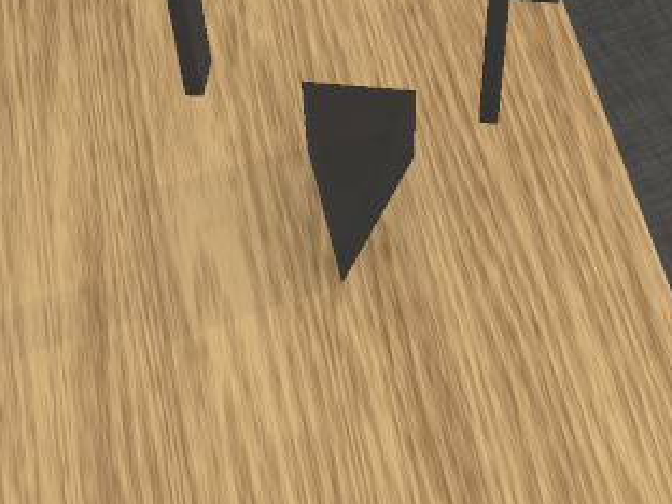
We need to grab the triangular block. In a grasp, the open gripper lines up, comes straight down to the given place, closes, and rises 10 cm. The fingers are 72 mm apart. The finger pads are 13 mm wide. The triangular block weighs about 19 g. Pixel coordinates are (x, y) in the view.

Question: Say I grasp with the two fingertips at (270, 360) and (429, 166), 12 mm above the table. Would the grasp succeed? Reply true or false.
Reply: false
